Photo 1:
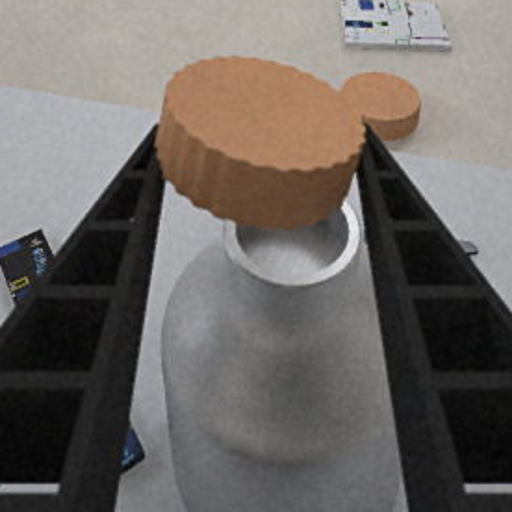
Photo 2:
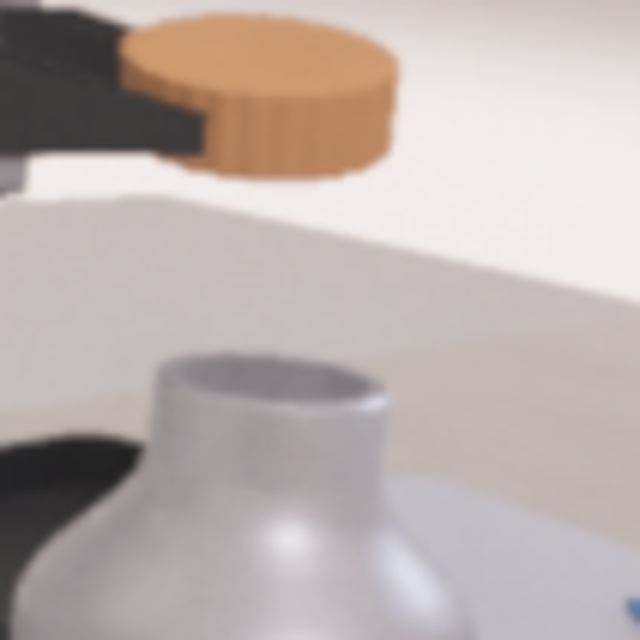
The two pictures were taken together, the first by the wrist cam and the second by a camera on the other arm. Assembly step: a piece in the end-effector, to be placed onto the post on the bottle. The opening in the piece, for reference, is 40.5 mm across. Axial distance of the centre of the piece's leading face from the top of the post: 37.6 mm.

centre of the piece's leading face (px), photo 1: (253, 158)
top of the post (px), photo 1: (292, 226)
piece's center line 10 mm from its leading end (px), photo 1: (262, 122)
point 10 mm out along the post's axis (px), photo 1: (292, 199)
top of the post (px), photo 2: (272, 377)
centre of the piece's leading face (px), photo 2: (255, 134)
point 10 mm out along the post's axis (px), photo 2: (278, 317)
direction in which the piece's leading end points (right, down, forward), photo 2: [-0.04, 0.89, 0.46]
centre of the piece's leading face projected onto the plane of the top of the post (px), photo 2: (236, 352)
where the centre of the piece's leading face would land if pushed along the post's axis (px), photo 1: (254, 270)

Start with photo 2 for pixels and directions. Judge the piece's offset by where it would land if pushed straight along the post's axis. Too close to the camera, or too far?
Too far.

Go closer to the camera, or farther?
Closer.

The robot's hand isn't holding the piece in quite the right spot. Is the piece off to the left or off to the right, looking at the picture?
It's off to the left.

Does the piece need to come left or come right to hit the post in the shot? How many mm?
Right, 6.5 mm

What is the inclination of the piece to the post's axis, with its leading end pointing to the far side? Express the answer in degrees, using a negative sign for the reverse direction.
14

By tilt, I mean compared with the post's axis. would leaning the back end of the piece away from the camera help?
yes

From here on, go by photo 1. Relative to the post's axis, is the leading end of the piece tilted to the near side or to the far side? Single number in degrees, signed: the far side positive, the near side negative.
-7

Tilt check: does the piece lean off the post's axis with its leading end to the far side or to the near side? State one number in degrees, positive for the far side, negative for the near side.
-7
